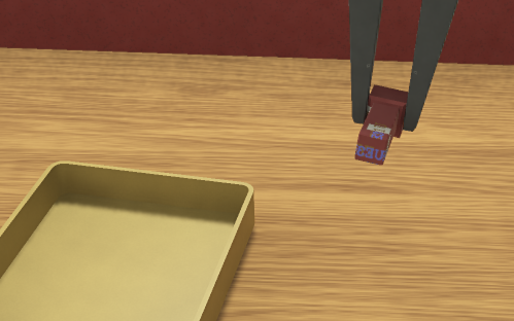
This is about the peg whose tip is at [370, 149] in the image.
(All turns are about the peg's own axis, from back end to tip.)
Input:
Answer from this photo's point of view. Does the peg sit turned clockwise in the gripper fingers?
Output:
yes

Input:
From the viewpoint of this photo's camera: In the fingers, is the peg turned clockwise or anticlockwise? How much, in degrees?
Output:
3° clockwise
